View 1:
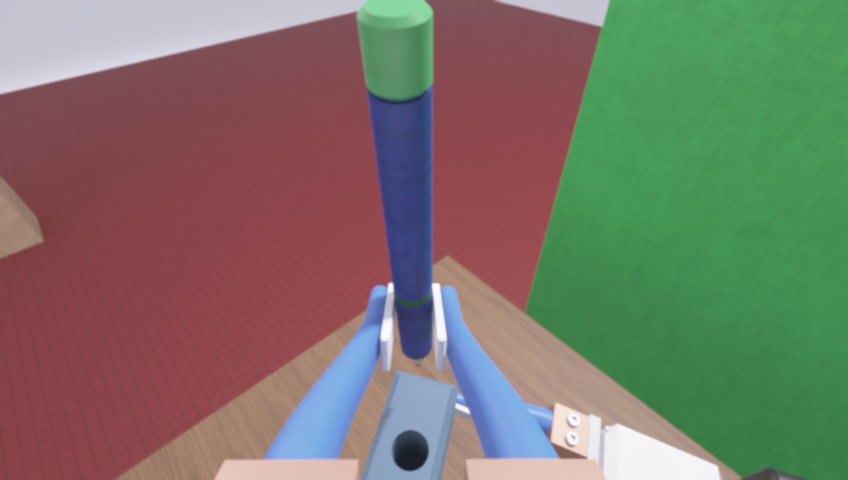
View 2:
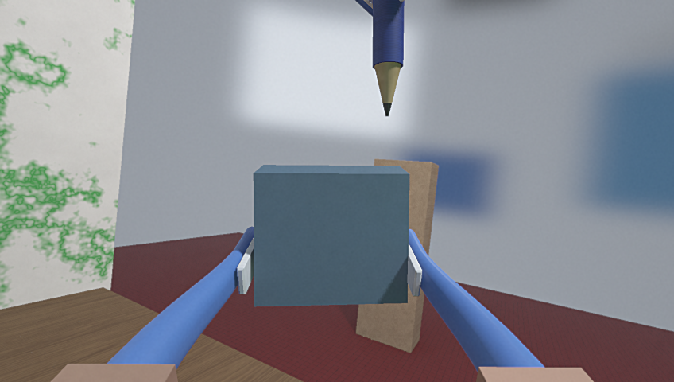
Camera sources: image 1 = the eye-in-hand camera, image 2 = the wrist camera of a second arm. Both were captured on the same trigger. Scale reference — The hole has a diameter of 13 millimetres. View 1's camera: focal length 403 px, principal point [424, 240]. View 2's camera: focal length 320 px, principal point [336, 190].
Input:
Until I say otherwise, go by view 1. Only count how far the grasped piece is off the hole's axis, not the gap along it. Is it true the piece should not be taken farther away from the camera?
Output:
Yes

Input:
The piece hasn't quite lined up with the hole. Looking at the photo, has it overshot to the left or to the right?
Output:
It has overshot to the right.
